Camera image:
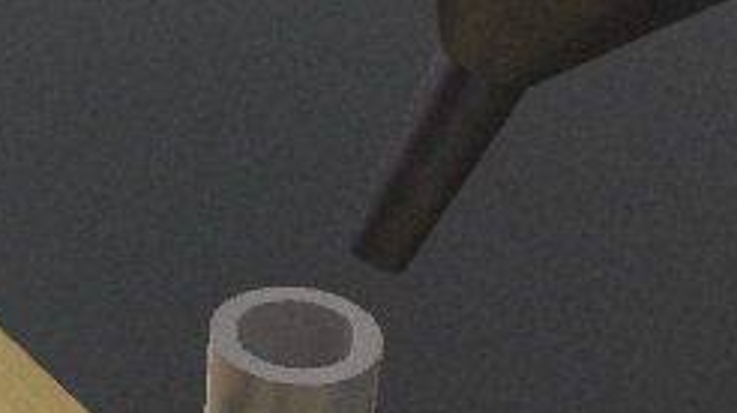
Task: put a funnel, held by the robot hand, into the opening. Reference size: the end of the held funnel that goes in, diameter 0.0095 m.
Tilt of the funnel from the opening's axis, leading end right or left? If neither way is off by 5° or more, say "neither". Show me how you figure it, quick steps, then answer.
Leading end at [373, 253]
20 mm back along its center line: [467, 94]
If it were straight, that would be at [393, 86]
The difference has a component of 76.5 px right
At about 10.26 px/mm, that's 76.5 / 10.26 = 7.5 mm
Its upper end leans asin(7.5 / 20) = 22° that way, so its leading end points left
Answer: Left
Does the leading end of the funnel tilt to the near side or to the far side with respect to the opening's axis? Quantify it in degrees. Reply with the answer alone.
Near side, 9°
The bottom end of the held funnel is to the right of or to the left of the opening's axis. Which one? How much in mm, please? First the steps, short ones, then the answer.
Leading end at [373, 253], opening at [295, 333]
Gap along the axis ≈ 10.0 mm
Pushed straight in, it lands at [364, 329]
Its miss has a component of 68.3 px right
Scale that way ≈ 9.18 px/mm
Offset = 68.3 / 9.18 = 7.4 mm
Answer: Right, 7.4 mm
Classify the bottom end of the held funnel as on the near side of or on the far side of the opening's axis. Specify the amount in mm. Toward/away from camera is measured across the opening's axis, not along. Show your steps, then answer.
Leading end at [373, 253], opening at [295, 333]
Gap along the axis ≈ 10.0 mm
Pushed straight in, it lands at [364, 329]
Its miss has a component of 11.8 px to the far side
Scale that way ≈ 5.02 px/mm
Offset = 11.8 / 5.02 = 2.4 mm
Answer: Far side, 2.4 mm
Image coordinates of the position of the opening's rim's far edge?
[299, 300]
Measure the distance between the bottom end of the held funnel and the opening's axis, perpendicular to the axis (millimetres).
7.8 mm
